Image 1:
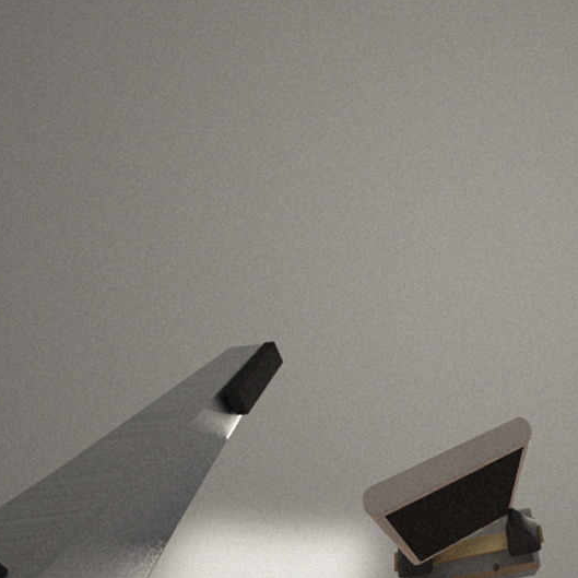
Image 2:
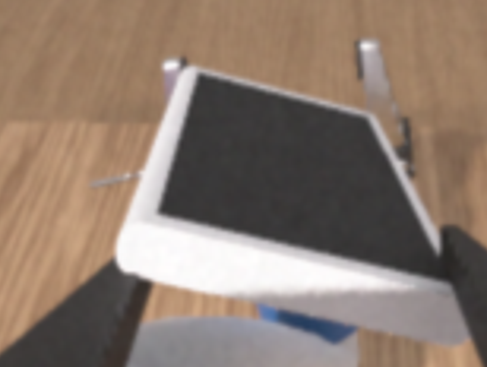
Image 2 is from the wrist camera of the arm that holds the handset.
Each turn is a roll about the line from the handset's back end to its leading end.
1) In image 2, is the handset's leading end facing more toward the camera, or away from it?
away
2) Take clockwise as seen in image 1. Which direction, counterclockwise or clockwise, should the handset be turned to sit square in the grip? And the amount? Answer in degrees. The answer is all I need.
clockwise, 17 degrees
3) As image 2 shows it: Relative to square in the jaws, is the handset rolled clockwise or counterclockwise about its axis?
clockwise
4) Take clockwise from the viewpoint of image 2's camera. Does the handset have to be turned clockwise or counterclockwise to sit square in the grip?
counterclockwise
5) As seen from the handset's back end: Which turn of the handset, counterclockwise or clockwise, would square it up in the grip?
counterclockwise
